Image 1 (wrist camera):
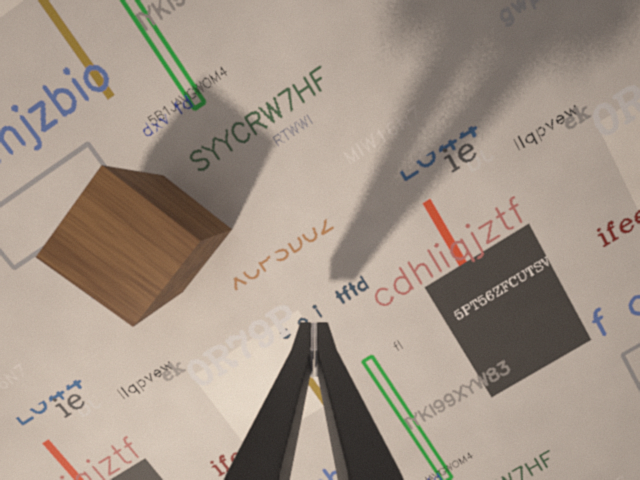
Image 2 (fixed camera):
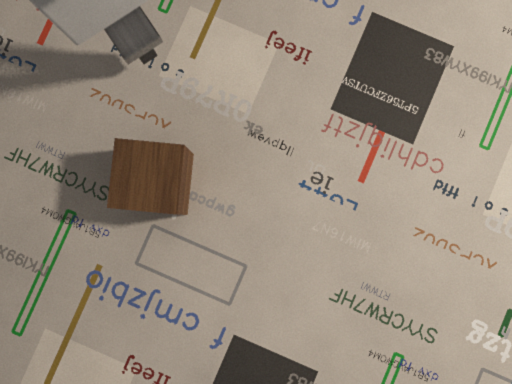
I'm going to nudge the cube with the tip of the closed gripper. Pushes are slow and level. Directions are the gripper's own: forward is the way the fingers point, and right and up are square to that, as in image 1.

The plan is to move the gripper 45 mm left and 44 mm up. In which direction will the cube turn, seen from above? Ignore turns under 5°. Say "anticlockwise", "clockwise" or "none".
anticlockwise
